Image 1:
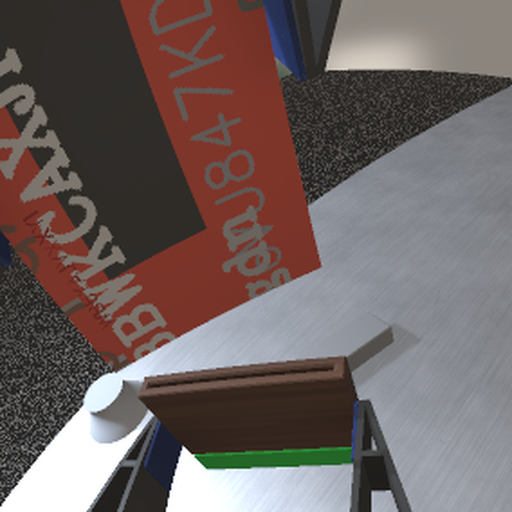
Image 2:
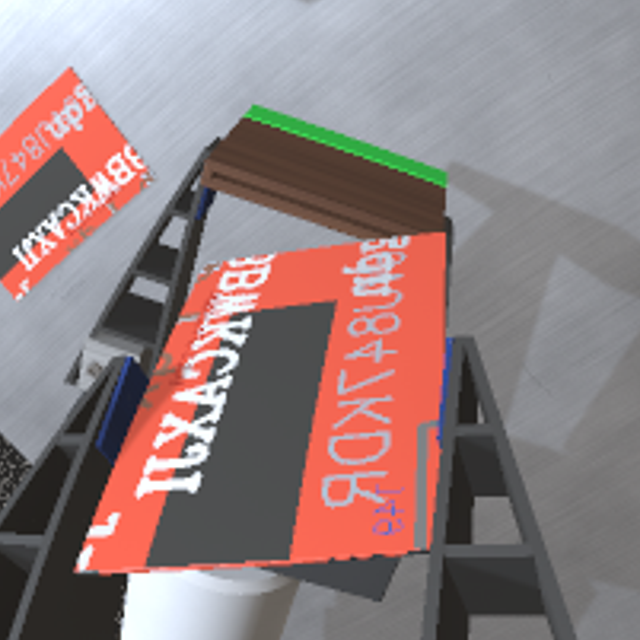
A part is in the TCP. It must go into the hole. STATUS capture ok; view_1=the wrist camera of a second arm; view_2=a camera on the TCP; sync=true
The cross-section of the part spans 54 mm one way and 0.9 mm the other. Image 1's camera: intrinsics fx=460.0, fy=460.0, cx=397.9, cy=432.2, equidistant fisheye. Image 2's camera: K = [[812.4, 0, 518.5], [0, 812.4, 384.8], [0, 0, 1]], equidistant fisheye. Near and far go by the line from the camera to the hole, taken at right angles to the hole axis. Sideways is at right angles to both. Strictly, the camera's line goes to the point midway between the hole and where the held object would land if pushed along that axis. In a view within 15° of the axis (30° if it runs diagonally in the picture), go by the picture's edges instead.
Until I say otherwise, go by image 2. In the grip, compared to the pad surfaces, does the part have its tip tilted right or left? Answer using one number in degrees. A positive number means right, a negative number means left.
-7

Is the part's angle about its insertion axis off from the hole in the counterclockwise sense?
Yes.

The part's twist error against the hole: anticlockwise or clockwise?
The twist error is anticlockwise.

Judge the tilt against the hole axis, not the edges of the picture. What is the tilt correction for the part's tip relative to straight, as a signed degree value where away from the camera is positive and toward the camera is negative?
+2°

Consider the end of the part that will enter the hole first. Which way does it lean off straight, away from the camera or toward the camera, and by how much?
Toward the camera, 2°

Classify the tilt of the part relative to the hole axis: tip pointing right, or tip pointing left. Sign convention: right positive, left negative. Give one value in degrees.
-2

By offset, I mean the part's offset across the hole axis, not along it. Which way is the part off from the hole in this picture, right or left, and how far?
Right, 3.4 mm

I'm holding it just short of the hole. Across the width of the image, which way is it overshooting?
To the right.
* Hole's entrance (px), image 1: (232, 375)
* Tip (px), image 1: (215, 316)
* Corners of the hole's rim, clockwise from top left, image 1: (151, 383), (329, 365), (329, 369), (150, 386)
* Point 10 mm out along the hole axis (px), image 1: (218, 352)
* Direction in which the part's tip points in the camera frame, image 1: [0.05, 0.46, 0.89]
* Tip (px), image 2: (321, 248)
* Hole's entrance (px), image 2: (319, 211)
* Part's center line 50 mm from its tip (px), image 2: (283, 395)
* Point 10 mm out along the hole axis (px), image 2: (312, 229)
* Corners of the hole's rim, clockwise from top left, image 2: (218, 175), (423, 245), (421, 249), (216, 179)
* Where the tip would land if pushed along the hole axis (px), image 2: (335, 211)
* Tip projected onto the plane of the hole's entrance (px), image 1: (245, 370)
